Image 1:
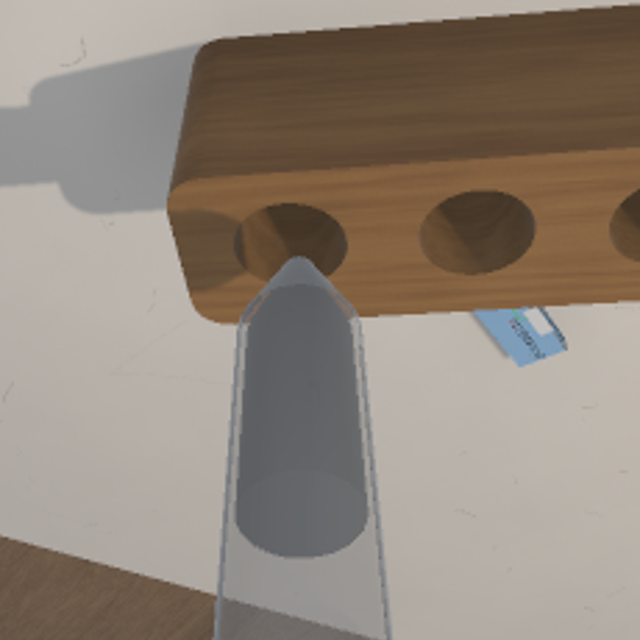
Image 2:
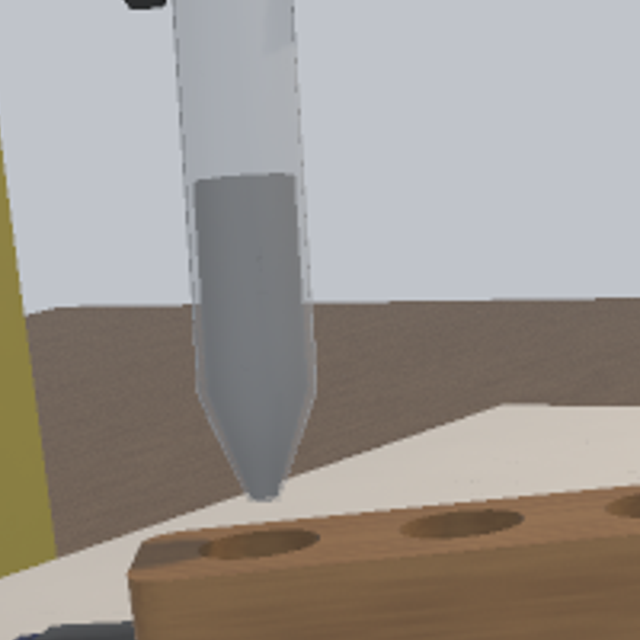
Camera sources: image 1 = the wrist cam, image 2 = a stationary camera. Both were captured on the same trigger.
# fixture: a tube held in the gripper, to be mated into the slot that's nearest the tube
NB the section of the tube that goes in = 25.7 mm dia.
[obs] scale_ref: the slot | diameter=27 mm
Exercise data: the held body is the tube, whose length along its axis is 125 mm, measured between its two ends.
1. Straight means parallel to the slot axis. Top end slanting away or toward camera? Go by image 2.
away
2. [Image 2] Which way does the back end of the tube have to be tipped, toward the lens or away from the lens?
Toward the lens
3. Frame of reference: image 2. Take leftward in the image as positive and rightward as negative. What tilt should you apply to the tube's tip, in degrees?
-3°
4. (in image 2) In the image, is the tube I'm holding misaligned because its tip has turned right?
No
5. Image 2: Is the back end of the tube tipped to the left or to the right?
right
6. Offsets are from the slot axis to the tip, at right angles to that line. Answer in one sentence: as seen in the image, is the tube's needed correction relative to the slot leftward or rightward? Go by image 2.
Its needed correction is leftward.
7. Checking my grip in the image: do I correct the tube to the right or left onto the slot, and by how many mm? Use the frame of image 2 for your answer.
Left, 2 mm
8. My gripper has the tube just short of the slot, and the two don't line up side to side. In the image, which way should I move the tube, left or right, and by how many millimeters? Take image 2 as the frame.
Left, 2 mm
